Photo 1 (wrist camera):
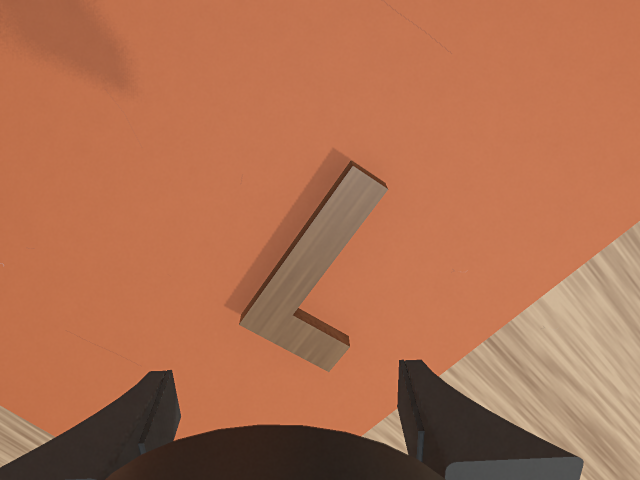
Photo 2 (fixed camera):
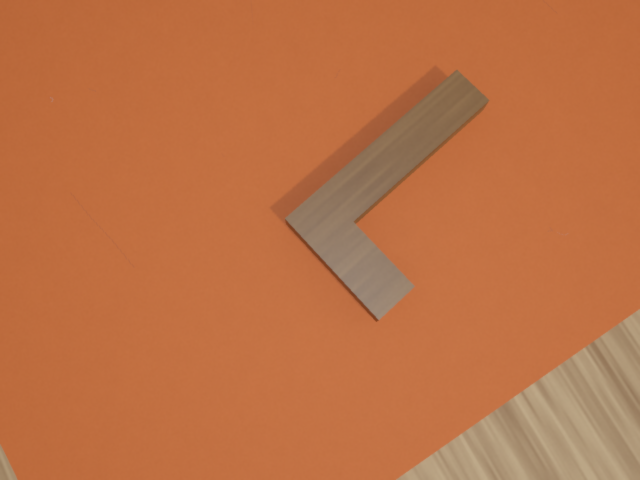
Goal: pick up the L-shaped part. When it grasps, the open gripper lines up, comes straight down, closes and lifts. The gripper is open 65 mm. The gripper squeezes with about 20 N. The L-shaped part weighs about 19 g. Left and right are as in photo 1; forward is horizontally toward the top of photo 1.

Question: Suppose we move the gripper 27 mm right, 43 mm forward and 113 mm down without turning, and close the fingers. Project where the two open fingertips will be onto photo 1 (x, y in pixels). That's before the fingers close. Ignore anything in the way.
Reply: [282, 153] and [420, 147]

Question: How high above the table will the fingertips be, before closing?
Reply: 8 mm

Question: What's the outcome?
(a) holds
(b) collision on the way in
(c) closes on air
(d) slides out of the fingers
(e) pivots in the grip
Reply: d
